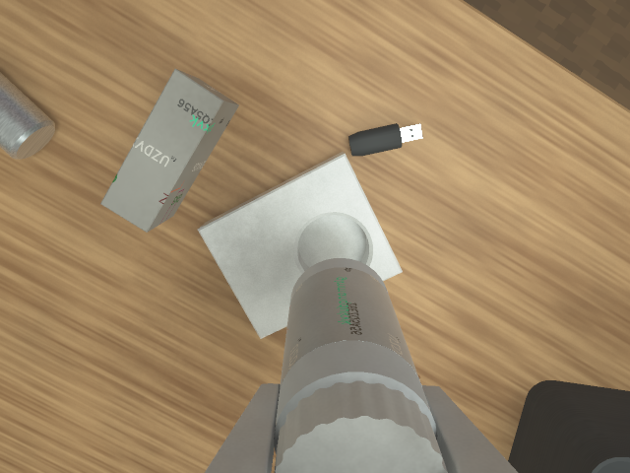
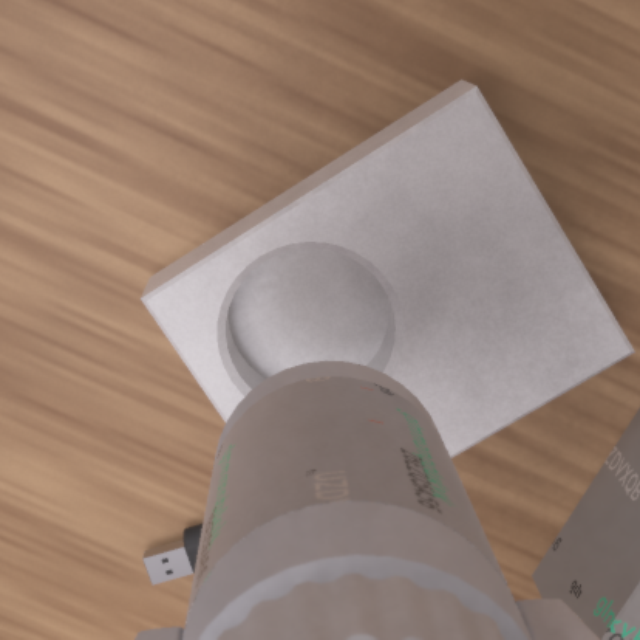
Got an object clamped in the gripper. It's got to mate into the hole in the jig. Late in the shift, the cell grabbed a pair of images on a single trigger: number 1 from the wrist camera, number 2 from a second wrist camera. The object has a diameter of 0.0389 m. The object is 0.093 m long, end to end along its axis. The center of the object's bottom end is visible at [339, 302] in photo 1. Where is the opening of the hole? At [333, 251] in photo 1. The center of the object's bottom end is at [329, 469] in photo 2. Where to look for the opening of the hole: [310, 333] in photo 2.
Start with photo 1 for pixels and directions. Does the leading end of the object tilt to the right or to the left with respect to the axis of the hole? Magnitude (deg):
0°
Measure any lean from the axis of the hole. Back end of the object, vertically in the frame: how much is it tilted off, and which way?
4°, down
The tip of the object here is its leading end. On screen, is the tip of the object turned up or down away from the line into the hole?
up
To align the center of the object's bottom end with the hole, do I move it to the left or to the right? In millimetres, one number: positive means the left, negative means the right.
0
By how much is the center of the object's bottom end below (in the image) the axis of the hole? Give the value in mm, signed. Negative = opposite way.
0
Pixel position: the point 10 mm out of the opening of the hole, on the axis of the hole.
[334, 255]
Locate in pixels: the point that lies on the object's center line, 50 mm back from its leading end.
[347, 373]
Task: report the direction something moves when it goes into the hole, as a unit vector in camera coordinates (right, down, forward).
[0.03, -0.23, 0.97]
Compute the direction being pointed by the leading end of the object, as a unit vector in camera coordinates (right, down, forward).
[0.02, -0.30, 0.95]
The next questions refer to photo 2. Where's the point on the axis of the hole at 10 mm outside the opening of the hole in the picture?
[312, 346]
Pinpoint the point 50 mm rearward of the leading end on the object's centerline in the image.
[346, 605]
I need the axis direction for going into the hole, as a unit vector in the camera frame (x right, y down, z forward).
[0.03, -0.23, 0.97]
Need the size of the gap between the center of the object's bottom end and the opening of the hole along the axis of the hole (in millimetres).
80 mm
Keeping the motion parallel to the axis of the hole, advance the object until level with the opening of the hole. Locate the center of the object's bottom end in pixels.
[312, 333]
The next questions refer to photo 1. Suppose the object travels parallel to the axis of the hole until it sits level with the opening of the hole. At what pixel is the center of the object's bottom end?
[332, 251]
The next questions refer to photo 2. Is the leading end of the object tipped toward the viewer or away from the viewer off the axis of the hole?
away
